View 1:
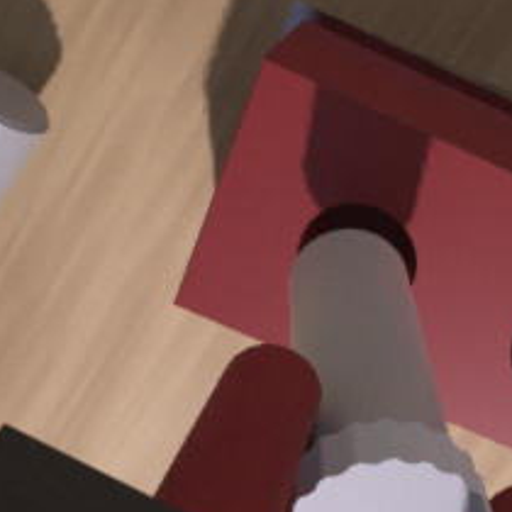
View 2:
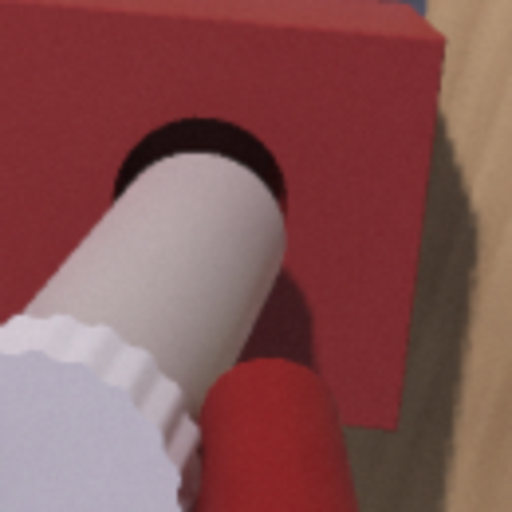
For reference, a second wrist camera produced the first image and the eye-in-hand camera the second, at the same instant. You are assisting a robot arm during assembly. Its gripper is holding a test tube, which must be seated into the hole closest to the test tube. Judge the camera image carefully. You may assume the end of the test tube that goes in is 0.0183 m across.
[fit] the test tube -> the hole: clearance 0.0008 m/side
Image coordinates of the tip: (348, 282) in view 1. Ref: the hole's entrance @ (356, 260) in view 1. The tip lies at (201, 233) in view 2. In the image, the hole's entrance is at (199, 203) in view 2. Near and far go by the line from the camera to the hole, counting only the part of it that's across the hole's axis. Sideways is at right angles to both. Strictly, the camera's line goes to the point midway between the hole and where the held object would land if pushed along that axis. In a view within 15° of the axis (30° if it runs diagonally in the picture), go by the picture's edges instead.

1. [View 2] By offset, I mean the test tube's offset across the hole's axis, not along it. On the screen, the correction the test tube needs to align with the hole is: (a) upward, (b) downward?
(a) upward
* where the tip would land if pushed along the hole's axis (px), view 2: (198, 209)
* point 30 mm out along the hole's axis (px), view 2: (208, 273)
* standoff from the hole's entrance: 0.0108 m
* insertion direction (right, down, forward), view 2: [0.05, -0.17, 0.98]
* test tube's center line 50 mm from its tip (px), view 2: (90, 404)
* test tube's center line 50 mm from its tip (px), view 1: (373, 456)
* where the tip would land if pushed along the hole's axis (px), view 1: (358, 256)
